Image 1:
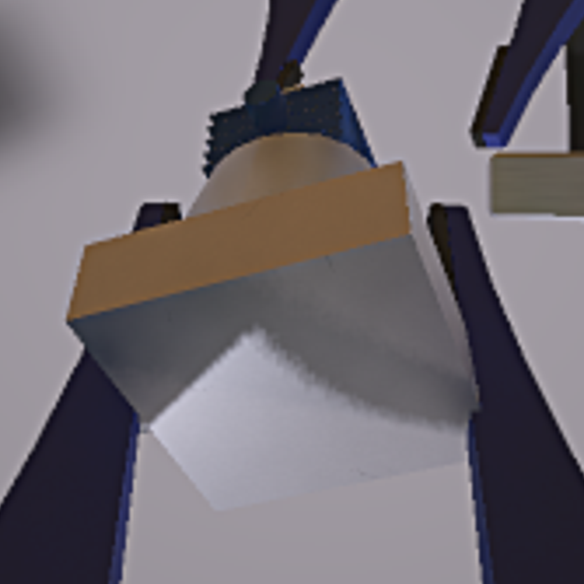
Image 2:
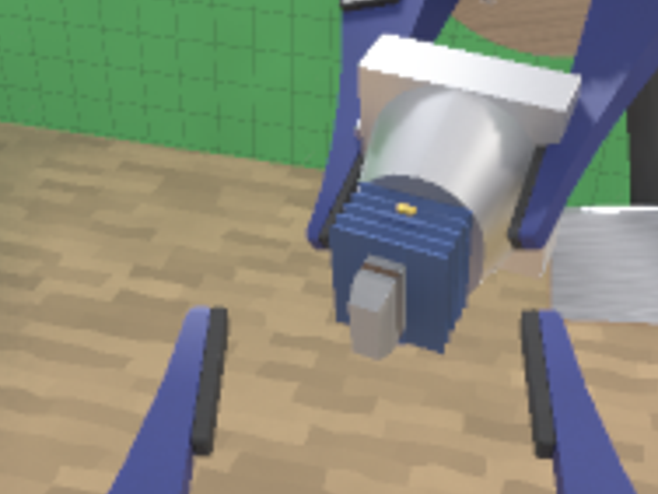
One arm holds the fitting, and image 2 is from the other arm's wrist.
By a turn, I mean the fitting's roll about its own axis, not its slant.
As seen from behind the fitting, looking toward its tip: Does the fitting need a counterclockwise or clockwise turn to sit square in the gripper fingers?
Clockwise
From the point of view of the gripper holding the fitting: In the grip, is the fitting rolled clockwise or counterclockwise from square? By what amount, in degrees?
Counterclockwise, 20°
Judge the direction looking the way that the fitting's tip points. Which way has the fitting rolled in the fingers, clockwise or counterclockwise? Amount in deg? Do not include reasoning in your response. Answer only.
Counterclockwise, 20°
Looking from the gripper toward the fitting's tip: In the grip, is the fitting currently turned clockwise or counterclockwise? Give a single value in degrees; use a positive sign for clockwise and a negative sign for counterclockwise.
-20
